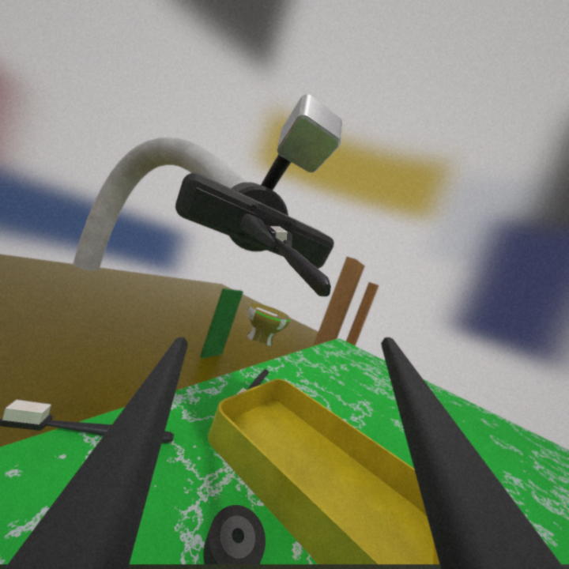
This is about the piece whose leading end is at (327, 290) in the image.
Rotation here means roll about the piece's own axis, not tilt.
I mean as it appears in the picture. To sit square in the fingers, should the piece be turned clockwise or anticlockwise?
clockwise
